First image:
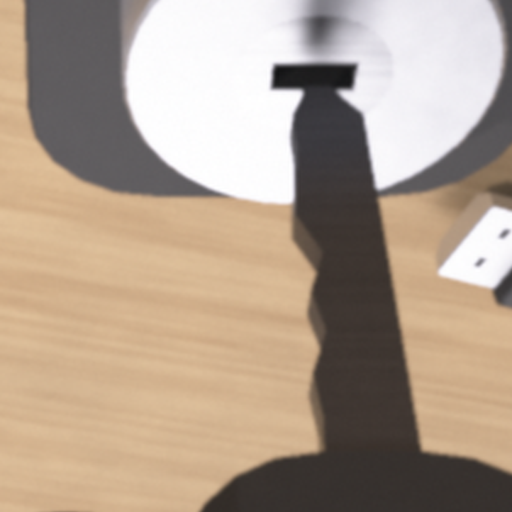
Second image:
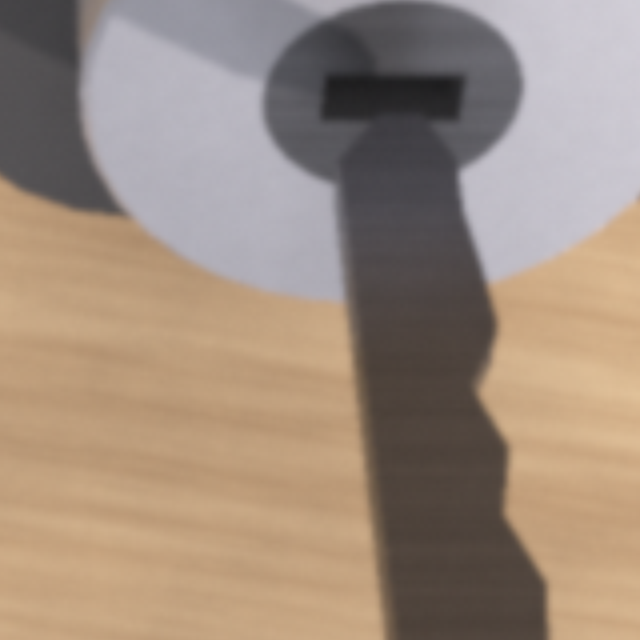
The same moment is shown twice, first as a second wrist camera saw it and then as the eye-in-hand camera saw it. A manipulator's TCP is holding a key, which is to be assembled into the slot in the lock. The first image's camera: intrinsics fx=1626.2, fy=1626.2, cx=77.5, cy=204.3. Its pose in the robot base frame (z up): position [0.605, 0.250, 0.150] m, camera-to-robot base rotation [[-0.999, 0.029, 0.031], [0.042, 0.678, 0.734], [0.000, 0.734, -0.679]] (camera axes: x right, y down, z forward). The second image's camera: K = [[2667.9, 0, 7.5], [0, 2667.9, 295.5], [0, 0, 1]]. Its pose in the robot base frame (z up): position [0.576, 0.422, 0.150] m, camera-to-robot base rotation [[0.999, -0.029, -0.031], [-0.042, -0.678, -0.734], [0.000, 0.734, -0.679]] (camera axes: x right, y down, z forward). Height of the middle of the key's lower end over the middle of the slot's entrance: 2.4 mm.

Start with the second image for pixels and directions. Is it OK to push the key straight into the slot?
Yes. It's lined up and straight, so slide it straight in.
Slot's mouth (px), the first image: (313, 76)
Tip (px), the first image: (316, 98)
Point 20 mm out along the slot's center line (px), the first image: (342, 276)
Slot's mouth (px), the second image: (392, 97)
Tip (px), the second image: (397, 133)
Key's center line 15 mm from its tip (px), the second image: (432, 378)
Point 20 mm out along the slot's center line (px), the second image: (439, 425)
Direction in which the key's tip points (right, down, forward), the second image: [0.00, -0.73, 0.68]
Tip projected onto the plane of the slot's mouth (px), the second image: (392, 97)
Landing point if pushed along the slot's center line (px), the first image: (313, 76)
